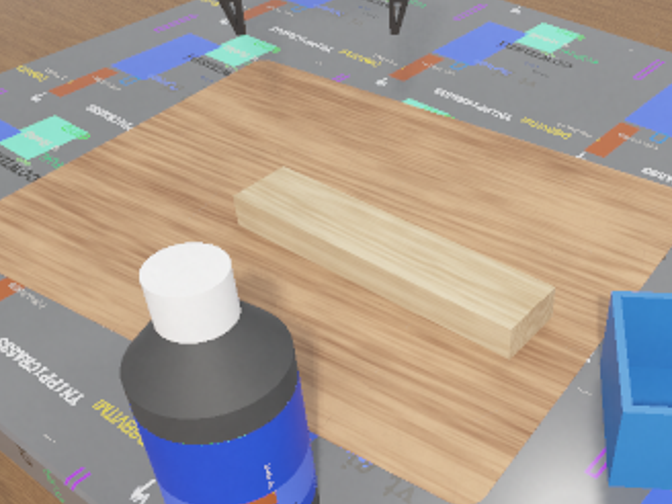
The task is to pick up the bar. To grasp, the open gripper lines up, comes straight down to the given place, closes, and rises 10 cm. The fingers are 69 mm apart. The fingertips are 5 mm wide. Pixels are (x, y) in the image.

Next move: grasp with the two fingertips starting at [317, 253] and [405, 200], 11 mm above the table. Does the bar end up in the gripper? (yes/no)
yes
